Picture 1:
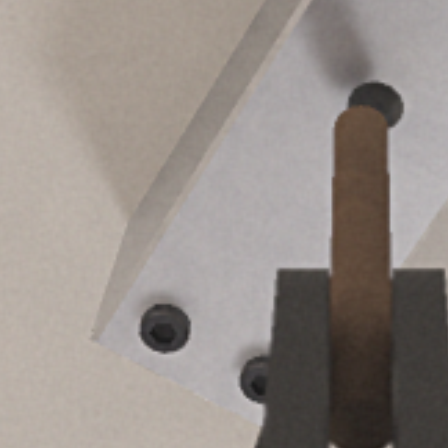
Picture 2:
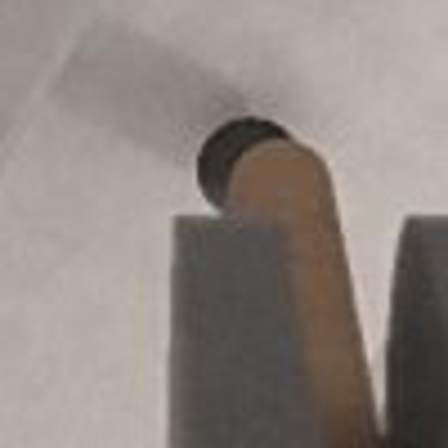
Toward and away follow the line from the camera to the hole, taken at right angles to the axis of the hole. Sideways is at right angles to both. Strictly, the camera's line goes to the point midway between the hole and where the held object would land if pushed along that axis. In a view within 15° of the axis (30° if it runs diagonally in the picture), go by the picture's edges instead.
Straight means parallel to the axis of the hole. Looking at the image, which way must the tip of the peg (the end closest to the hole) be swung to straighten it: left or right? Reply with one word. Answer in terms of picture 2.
left
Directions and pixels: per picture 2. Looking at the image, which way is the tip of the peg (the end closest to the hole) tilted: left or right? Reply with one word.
right
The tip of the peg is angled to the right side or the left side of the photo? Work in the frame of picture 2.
It is angled to the right side.
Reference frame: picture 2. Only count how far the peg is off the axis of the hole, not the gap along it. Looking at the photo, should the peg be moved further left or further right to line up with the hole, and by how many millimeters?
Further left, 0.9 mm
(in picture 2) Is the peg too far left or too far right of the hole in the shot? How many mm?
Right, 0.9 mm
